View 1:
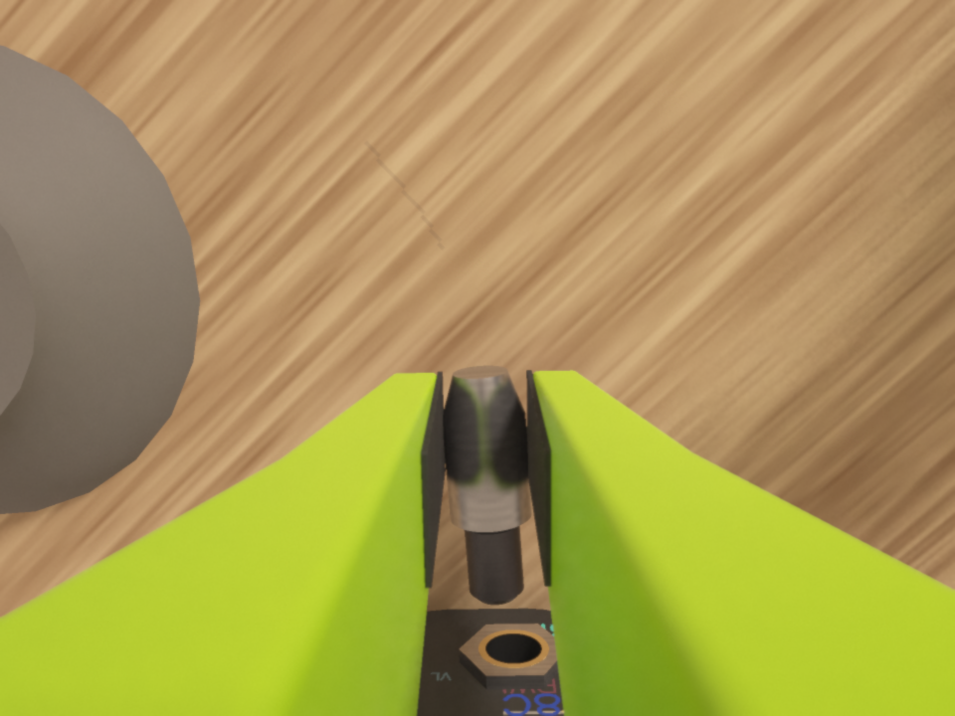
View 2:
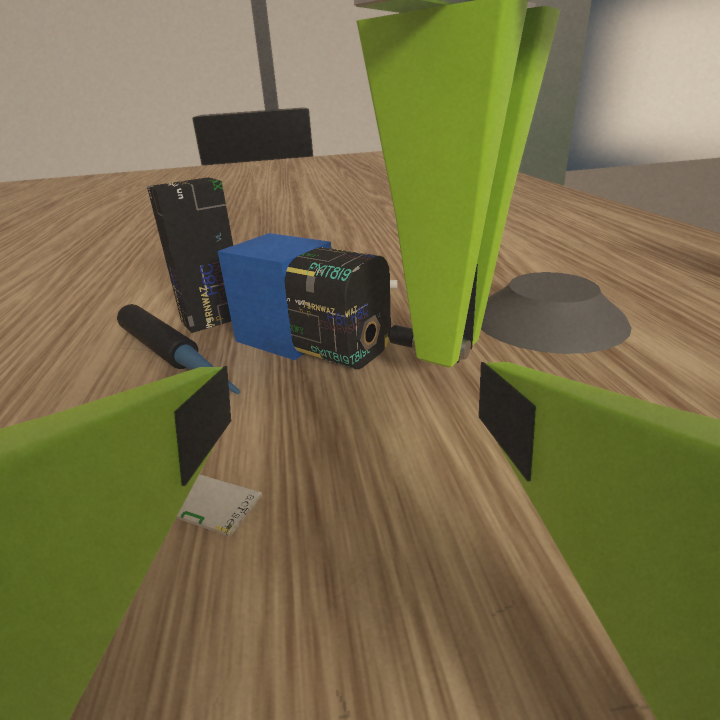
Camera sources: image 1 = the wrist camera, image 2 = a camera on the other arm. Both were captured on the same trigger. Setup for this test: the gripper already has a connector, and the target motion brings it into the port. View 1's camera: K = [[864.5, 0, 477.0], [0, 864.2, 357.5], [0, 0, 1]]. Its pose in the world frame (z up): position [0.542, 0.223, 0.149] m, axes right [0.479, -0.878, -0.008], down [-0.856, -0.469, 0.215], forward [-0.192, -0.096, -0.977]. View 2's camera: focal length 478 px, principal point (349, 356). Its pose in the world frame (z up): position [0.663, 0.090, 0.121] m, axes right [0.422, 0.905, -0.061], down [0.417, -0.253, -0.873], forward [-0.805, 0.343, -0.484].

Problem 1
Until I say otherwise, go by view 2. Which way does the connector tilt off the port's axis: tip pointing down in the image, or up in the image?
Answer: Down
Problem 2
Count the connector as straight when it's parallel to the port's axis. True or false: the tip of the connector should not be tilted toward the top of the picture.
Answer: False
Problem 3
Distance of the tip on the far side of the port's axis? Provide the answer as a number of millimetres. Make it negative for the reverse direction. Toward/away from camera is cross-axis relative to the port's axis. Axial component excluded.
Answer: 1.8
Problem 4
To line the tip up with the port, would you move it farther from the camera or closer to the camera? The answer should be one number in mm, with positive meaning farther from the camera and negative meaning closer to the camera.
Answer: -1.8
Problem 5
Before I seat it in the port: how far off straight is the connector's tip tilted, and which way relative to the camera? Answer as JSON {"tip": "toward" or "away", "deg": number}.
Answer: {"tip": "toward", "deg": 3}
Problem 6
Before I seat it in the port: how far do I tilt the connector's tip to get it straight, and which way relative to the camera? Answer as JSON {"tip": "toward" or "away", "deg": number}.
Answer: {"tip": "away", "deg": 3}
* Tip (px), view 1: (497, 595)
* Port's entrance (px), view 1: (513, 648)
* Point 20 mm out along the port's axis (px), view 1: (512, 536)
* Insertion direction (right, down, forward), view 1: [0.02, 0.98, 0.21]
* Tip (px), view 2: (391, 333)
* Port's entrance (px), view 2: (370, 333)
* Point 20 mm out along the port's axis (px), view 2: (406, 342)
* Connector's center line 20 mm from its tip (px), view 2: (430, 341)
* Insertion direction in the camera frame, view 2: [-0.81, -0.24, 0.53]
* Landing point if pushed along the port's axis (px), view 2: (373, 329)
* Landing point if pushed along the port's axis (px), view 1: (498, 651)
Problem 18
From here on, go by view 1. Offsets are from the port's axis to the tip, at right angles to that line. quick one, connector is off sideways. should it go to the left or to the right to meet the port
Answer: to the right
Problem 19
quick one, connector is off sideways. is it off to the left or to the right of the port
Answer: to the left
